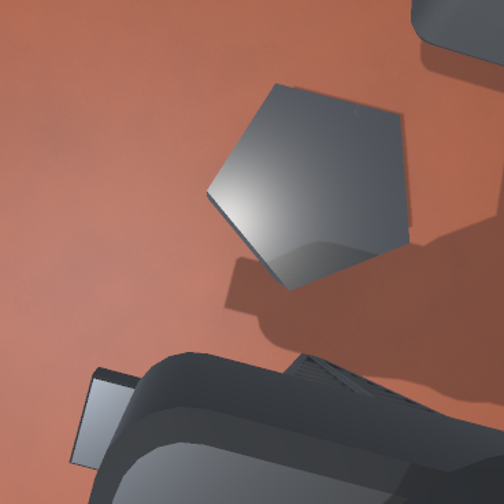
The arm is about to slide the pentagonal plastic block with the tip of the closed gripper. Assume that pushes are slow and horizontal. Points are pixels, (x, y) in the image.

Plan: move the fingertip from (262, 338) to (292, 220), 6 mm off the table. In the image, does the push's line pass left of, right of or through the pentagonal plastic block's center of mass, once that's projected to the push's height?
Through it

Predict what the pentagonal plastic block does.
It slides along with almost no turn.
